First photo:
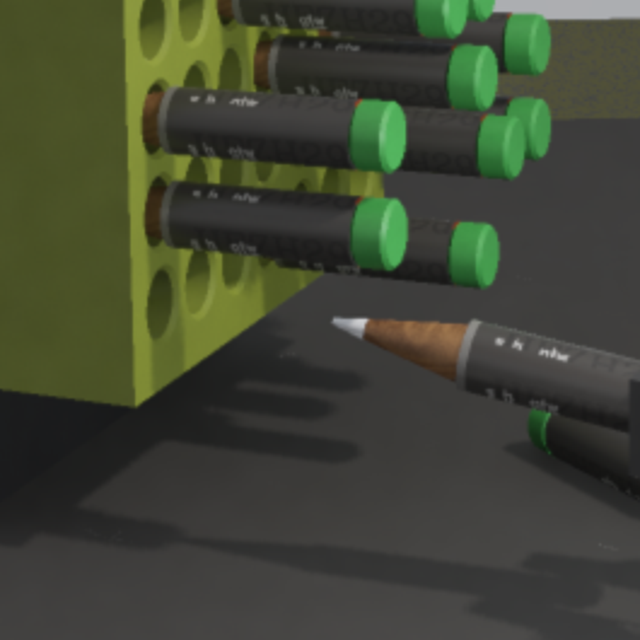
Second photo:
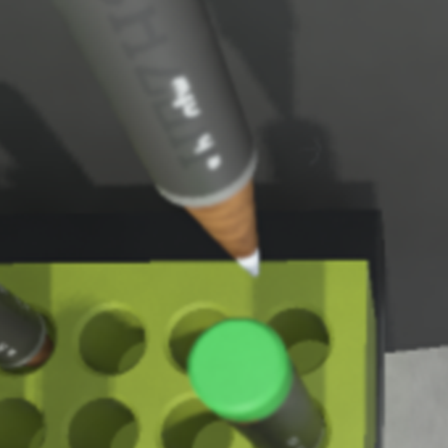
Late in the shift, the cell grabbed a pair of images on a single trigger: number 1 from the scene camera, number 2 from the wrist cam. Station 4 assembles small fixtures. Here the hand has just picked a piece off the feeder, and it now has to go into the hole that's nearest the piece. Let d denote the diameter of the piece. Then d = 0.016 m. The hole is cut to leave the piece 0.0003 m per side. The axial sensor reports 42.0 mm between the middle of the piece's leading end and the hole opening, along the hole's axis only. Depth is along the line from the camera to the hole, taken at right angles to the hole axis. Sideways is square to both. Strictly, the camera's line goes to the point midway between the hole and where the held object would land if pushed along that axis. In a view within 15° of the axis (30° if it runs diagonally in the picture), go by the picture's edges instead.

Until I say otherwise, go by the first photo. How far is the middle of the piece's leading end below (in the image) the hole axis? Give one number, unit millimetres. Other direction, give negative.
-1
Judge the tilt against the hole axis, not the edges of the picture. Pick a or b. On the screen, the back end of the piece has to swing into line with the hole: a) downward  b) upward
b
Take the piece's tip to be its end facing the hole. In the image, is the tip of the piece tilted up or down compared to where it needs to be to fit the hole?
up
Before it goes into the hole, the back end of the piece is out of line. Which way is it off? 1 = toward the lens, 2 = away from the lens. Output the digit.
2
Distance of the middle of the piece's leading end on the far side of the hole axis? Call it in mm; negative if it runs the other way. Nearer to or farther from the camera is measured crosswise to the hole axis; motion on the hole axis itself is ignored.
+1
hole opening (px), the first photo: [163, 304]
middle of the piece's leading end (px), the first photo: [333, 321]
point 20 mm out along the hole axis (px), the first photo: [242, 313]
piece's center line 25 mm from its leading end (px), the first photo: [439, 347]
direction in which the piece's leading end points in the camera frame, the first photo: [-0.90, -0.19, 0.40]
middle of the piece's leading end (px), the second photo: [254, 271]
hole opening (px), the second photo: [294, 338]
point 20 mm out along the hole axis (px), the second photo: [280, 310]
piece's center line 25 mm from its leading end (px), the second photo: [216, 188]
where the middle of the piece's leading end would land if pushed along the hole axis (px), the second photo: [289, 339]
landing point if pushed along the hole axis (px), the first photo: [165, 302]
